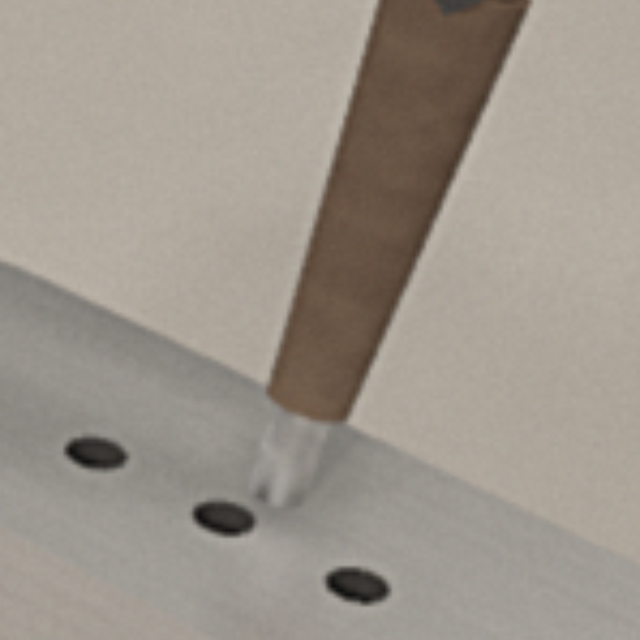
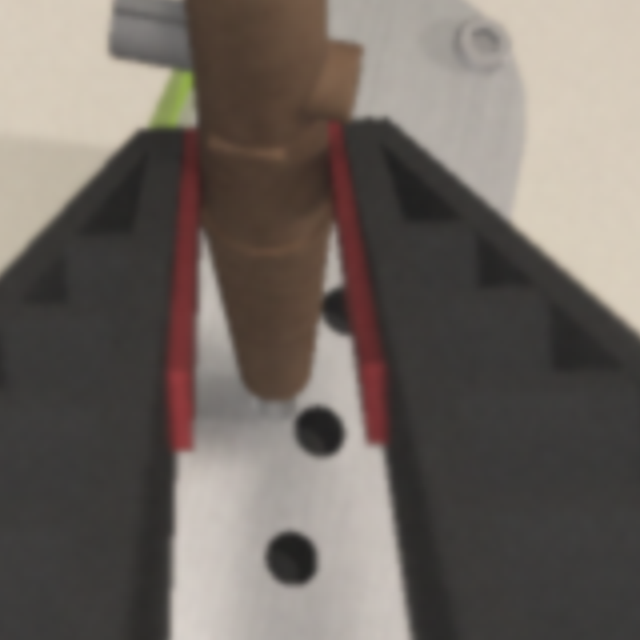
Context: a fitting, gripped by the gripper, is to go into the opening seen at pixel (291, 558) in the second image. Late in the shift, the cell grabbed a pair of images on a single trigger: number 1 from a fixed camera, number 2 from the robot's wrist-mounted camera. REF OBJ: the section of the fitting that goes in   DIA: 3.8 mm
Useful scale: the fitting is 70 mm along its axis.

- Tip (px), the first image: [274, 495]
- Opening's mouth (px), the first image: [96, 453]
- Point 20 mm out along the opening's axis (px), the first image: [136, 199]
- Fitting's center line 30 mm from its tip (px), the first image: [422, 86]
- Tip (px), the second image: [277, 400]
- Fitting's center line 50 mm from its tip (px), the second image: [261, 101]
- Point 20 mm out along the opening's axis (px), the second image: [355, 499]
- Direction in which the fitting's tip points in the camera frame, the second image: [0.10, 0.55, 0.83]
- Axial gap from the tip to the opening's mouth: 0.6 mm
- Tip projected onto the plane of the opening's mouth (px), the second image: [275, 402]
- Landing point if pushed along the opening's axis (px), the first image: [272, 503]

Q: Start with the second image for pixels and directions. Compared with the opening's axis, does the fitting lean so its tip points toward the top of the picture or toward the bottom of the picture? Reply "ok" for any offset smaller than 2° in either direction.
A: Down

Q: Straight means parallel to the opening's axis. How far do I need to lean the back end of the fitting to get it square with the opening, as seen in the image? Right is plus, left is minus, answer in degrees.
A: 13°

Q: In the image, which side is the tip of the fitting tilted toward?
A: Right

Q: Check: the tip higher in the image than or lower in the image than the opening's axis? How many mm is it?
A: Higher, 12.4 mm

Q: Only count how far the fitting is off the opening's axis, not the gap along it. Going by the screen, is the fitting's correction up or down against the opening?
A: The correction is down on the screen.

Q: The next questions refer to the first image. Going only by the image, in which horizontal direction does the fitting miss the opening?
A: Rightward
